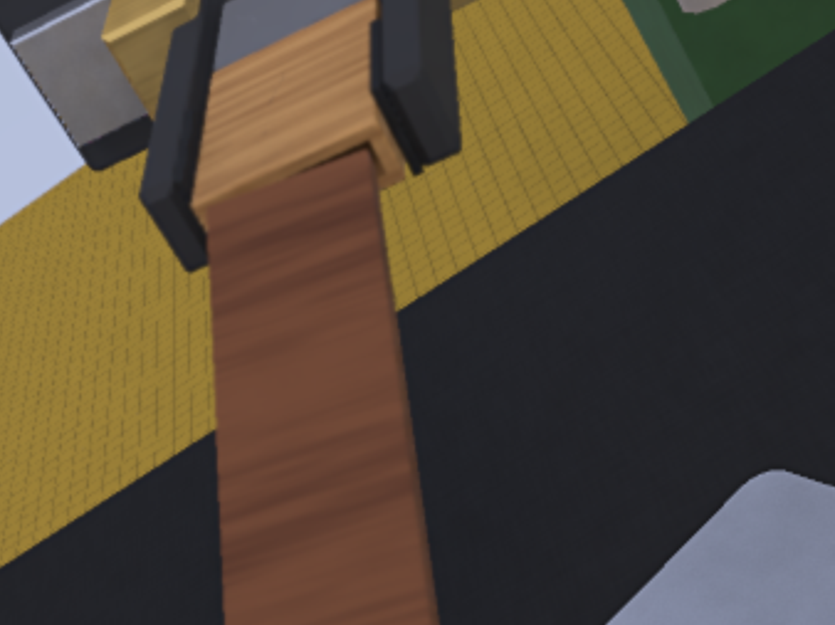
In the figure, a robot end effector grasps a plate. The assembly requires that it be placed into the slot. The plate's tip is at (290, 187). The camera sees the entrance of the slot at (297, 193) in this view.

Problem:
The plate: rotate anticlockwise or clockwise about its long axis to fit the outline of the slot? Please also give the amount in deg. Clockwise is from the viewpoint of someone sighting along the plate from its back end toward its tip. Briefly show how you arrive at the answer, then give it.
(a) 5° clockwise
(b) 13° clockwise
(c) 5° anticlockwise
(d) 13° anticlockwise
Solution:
Across its tip, its midline runs from (211, 215) to (371, 158)
Matched to the slot, that would run from (215, 221) to (368, 152)
So it's rolled about 5° clockwise
So: c
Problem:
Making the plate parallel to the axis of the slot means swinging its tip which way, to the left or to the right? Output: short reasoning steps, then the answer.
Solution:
Tip at (290, 187)
50 mm back along its center line: (317, 480)
If it were straight, that would be at (273, 418)
The difference has a component of 48.6 px to the right
At about 9.27 px/mm, that's 48.6 / 9.27 = 5.2 mm
Its back end leans asin(5.2 / 50) = 6° that way, so its tip points to the left
So: right
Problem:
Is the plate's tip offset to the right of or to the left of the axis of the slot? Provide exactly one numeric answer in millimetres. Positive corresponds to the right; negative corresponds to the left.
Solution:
-1.0
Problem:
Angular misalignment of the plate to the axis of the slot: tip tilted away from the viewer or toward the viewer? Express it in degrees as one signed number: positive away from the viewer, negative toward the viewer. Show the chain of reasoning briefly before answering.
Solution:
Tip at (290, 187)
50 mm back along its center line: (317, 480)
If it were straight, that would be at (273, 418)
The difference has a component of 63.9 px away from the viewer
At about 7.46 px/mm, that's 63.9 / 7.46 = 8.6 mm
Its back end leans asin(8.6 / 50) = 10° that way, so its tip points toward the viewer
So: -10
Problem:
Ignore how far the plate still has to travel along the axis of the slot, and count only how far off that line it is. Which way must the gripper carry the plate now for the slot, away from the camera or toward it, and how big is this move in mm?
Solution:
Away from the camera, 6.7 mm.
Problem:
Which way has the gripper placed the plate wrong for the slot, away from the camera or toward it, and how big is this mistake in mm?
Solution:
Toward the camera, 6.7 mm.
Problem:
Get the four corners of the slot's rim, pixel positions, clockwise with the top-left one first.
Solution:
(209, 212), (369, 139), (387, 174), (230, 244)
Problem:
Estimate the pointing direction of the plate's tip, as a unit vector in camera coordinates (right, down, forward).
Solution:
[-0.10, -0.81, 0.57]
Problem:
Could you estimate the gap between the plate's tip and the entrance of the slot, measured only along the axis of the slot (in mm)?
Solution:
11.0
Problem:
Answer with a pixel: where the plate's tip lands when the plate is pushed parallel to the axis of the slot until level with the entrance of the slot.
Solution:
(293, 146)
